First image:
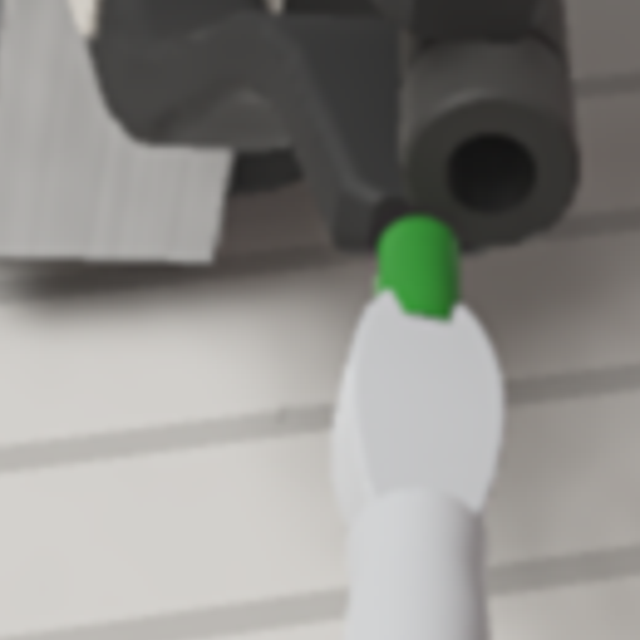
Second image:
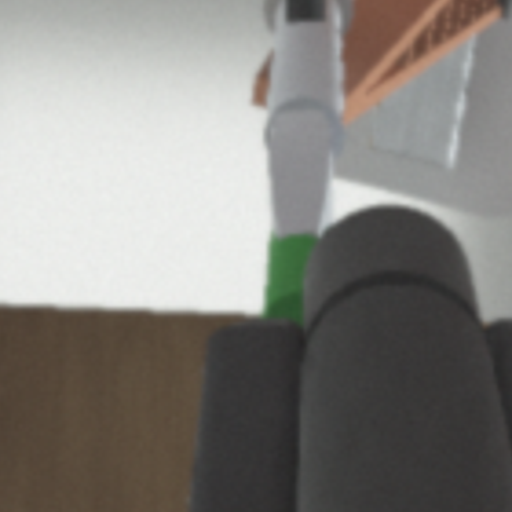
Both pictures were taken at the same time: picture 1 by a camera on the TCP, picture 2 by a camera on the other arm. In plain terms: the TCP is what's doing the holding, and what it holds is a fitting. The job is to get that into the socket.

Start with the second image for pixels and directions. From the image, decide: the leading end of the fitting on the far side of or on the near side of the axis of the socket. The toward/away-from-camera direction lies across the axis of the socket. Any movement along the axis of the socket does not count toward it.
Far side
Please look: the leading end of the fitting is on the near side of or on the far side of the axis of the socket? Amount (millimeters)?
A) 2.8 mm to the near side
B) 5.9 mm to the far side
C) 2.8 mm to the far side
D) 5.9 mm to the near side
C
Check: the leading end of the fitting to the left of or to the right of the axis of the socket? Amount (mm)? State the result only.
5.3 mm left
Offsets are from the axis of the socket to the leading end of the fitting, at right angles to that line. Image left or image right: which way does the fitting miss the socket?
Image left
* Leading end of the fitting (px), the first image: [418, 251]
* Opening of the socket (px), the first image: [490, 173]
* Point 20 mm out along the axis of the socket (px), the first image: [499, 373]
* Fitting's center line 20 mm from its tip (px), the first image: [418, 459]
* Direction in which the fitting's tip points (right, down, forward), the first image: [-0.02, -0.40, 0.91]
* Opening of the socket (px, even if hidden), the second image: [387, 279]
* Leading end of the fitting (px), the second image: [297, 326]
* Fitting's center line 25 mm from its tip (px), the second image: [303, 148]
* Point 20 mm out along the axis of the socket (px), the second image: [374, 139]
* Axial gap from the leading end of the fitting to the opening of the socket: 0.1 mm
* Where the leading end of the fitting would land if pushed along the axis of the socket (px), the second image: [297, 327]
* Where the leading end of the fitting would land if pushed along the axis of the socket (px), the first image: [418, 249]
